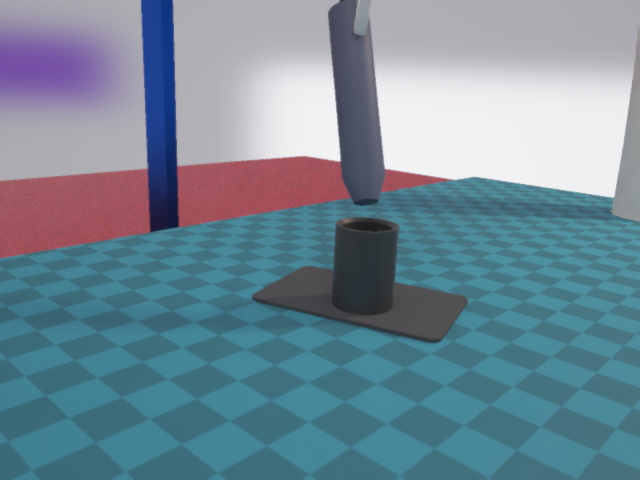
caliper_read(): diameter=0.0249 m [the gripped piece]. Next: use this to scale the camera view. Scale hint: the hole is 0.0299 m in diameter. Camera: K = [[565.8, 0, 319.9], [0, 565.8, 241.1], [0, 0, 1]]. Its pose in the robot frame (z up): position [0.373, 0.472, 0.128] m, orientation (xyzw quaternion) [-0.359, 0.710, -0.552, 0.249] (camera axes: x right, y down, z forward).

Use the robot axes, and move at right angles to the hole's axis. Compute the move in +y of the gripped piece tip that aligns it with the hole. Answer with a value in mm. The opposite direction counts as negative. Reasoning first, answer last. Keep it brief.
Move right ≈ 1.5 mm, along [-0.69, -0.72, 0.00]
Move away from the camera ≈ 3.9 mm, along [0.72, -0.69, 0.00]
y: 1.5 × -0.72 + 3.9 × -0.69 = -3.8 mm
So: -3.8

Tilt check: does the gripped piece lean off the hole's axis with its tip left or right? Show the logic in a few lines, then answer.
Tip at (366, 202)
50 mm back along its center line: (358, 119)
If it were straight, that would be at (371, 111)
The difference has a component of 13.6 px left
At about 1.79 px/mm, that's 13.6 / 1.79 = 7.6 mm
Its tail end leans asin(7.6 / 50) = 9° that way, so its tip points right
So: right

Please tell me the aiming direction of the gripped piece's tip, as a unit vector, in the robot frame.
[-0.43, 0.20, -0.88]

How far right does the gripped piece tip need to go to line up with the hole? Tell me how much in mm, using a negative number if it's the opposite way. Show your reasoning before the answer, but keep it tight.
Tip at (366, 202), hole at (367, 224)
Gap along the axis ≈ 13.6 mm
Pushed straight in, it lands at (364, 225)
Its miss has a component of 2.6 px left
Scale that way ≈ 1.76 px/mm
Offset = 2.6 / 1.76 = 1.5 mm
So: 1.5

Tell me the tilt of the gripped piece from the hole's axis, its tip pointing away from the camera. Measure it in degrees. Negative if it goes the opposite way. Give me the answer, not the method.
-27

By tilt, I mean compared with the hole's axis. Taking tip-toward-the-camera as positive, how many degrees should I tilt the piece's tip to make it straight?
-27 degrees

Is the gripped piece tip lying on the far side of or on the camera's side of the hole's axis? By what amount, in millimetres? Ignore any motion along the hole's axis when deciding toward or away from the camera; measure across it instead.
Hard to tell from this view: somewhere between 6.0 mm to the camera's side and 5.0 mm to the far side. A closer look or another angle would help.

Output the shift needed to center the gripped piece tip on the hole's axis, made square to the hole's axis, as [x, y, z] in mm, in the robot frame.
[1.8, -3.8, 0.0]
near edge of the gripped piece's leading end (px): (365, 198)
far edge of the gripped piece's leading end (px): (366, 205)
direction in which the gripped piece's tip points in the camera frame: [0.07, 0.97, -0.21]
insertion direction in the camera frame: [-0.04, 0.96, 0.27]
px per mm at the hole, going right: 1.7
